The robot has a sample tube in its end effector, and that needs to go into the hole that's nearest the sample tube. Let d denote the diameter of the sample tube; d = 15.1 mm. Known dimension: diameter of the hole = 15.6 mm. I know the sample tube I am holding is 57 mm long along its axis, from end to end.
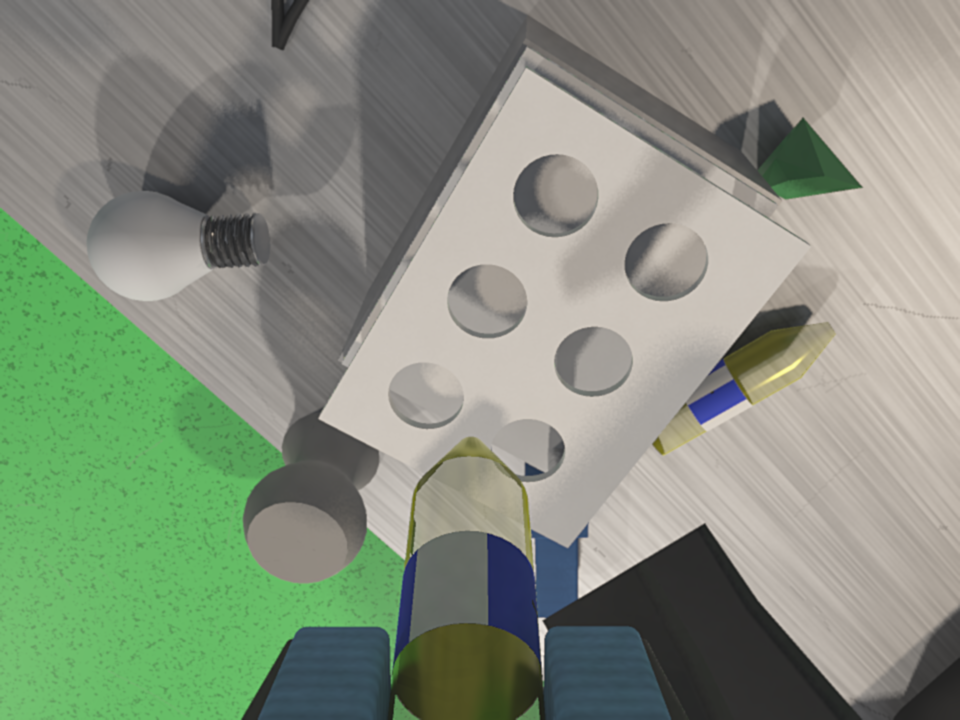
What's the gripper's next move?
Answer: Tilt the sample tube's tail end 3 degrees left, pivoting on its tip. Then push it straight in.
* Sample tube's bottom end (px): [471, 447]
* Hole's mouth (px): [487, 302]
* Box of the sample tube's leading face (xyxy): [457, 436, 484, 458]
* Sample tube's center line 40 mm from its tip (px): [467, 660]
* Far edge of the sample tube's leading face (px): [469, 458]
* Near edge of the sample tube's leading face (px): [472, 436]
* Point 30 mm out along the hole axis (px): [478, 373]
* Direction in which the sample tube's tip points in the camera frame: [0.00, -0.46, 0.89]
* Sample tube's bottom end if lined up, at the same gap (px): [469, 448]
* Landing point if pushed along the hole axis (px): [488, 301]
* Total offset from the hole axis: 0.0003 m
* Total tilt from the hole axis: 3 degrees
